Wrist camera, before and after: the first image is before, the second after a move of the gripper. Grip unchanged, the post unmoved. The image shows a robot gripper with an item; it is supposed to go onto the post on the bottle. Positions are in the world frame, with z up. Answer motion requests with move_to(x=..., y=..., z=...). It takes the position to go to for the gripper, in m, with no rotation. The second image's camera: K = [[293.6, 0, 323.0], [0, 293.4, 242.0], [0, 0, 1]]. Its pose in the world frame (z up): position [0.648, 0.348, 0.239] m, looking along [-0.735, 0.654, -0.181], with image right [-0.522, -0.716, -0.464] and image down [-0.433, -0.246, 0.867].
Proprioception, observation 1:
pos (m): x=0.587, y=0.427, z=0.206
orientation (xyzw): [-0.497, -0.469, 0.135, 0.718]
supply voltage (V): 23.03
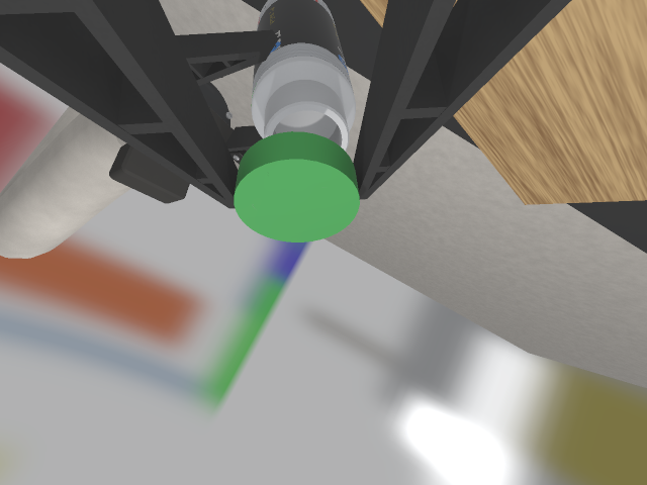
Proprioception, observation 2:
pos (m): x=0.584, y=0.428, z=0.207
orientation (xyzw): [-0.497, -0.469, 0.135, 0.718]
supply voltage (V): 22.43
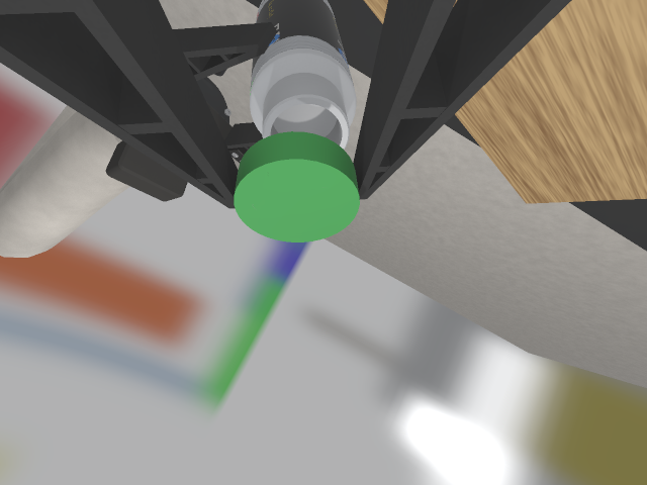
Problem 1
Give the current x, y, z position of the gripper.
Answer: x=0.584, y=0.428, z=0.207
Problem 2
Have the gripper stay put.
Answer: move_to(x=0.584, y=0.428, z=0.207)
